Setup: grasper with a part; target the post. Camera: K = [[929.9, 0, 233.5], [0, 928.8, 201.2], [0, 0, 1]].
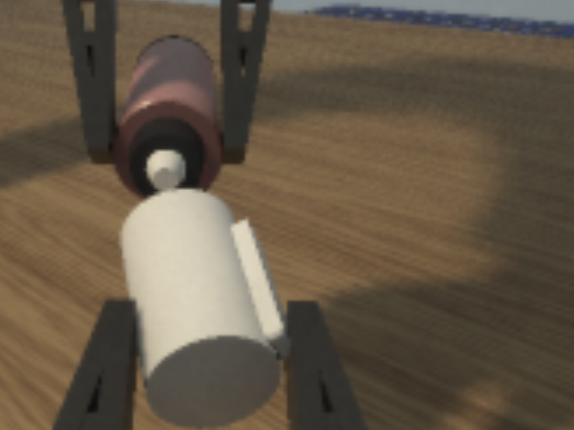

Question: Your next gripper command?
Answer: Swing the part's tail end 11° to the left and 20° nearer to the camera, pivoting on its leading end. Shift the part 2.5 mm to the left and 4.7 mm nearer to the camera. Then guide it straight on.
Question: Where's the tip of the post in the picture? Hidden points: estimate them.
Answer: [165, 180]
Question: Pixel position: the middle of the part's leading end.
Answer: [178, 234]
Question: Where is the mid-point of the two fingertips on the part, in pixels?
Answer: [211, 327]
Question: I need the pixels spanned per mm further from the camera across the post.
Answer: 6.0
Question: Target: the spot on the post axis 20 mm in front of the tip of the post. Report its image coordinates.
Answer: [161, 221]
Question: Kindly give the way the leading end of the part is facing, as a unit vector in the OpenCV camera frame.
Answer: [-0.20, -0.61, 0.77]
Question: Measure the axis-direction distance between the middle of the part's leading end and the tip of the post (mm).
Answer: 11.7 mm
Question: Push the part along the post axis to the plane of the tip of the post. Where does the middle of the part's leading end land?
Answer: [179, 209]
